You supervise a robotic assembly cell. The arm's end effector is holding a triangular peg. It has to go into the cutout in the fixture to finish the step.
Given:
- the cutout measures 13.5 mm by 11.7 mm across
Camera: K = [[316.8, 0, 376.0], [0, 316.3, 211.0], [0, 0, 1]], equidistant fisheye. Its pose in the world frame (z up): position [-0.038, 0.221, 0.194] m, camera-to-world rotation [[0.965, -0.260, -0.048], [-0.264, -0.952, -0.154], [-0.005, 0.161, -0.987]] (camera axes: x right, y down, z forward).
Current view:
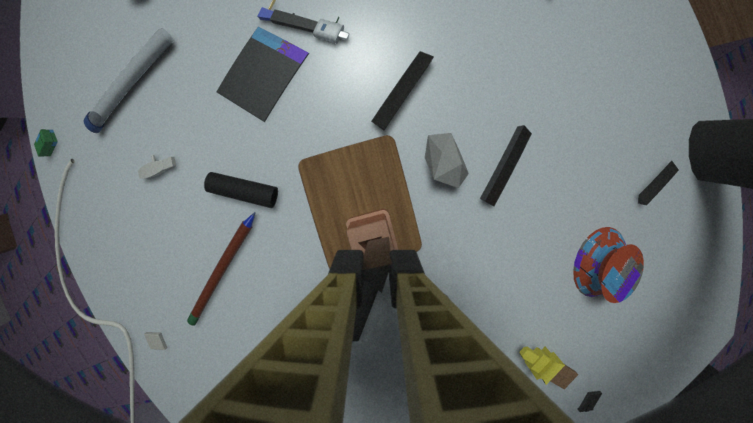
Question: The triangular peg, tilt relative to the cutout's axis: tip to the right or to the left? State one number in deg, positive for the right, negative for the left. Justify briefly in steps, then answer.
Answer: Tip at (379, 244)
50 mm back along its center line: (377, 272)
If it were straight, that would be at (380, 282)
The difference has a component of 2.7 px to the left
At about 2.89 px/mm, that's 2.7 / 2.89 = 0.9 mm
Its rear end leans asin(0.9 / 50) = 1° that way, so its tip points to the right
Answer: 1

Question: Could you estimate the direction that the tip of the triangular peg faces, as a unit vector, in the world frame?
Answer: [0.00, -0.08, -1.00]

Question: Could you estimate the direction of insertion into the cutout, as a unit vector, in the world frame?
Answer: [0.00, 0.00, -1.00]

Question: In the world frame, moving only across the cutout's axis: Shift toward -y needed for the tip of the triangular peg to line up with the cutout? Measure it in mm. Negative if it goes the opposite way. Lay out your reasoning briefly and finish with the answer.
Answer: Move to the right ≈ -4.2 mm, along [0.96, -0.26, 0.00]
Move toward the bottom of the picture ≈ 3.6 mm, along [-0.26, -0.96, 0.00]
y: -4.2 × -0.26 + 3.6 × -0.96 = -2.4 mm
Answer: 2.4

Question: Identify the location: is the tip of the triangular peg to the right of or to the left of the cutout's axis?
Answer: Right

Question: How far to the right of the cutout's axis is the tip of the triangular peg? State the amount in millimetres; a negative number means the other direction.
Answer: 4.2

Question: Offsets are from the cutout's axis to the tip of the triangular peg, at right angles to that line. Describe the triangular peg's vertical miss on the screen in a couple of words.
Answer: Too far up

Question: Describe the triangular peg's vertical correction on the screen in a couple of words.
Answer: Move it down

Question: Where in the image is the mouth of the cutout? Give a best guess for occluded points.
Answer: (371, 246)

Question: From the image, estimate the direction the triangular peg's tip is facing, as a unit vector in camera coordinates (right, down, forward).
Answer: [0.02, -0.09, 1.00]

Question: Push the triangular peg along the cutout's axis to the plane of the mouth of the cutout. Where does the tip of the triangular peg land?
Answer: (379, 239)

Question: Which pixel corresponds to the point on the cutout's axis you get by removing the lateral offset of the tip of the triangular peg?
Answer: (371, 251)
